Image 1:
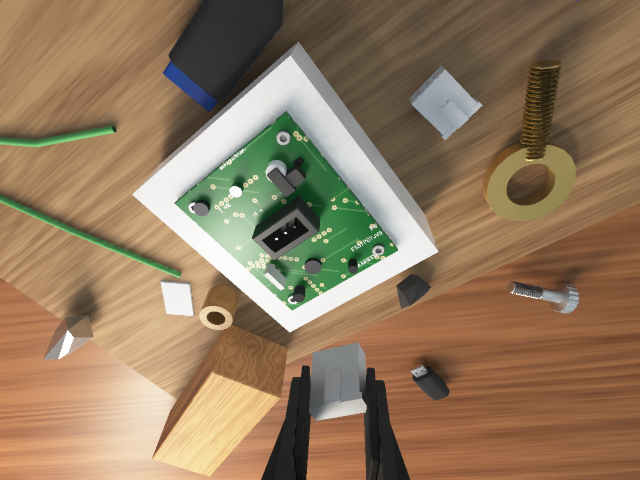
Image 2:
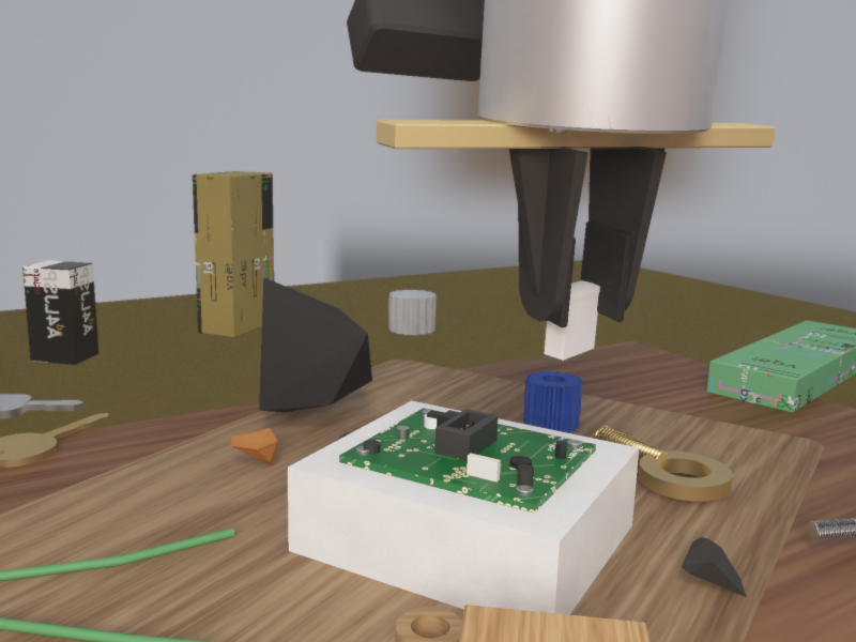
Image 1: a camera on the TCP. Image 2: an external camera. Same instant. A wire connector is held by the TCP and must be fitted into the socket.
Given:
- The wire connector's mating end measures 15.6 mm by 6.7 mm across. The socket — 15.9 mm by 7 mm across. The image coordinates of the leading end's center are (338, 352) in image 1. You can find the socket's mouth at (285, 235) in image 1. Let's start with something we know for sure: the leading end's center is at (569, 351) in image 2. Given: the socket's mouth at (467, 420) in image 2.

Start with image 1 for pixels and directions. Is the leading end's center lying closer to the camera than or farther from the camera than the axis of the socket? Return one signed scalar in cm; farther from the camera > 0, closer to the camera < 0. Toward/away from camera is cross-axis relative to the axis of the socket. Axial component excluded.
+2.5

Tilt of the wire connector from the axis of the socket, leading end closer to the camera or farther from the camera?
Closer

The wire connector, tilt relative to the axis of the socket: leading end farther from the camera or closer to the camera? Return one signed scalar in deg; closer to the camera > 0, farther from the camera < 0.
+4

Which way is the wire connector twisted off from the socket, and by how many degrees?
Clockwise, 15°

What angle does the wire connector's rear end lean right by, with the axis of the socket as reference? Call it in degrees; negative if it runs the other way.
0

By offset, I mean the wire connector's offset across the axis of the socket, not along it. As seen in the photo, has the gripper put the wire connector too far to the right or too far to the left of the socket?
It has put it too far to the right.

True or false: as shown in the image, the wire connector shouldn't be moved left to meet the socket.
False

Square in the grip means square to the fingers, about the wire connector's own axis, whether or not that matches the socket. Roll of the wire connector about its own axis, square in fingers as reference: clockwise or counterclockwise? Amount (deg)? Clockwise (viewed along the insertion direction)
23° counterclockwise
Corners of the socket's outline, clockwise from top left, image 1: (261, 240), (296, 216), (309, 230), (274, 253)
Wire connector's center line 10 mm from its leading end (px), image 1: (338, 380)
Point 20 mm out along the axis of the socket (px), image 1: (277, 271)
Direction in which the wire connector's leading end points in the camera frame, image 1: [0.05, -0.62, 0.79]
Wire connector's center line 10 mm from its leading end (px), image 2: (572, 319)
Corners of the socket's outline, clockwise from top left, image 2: (446, 426), (468, 411), (488, 415), (466, 430)
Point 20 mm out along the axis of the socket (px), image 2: (469, 360)
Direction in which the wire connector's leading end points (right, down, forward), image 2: [-0.04, 0.95, 0.30]
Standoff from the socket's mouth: 2.8 cm
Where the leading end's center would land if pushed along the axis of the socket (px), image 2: (563, 442)
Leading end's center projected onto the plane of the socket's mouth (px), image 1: (338, 294)
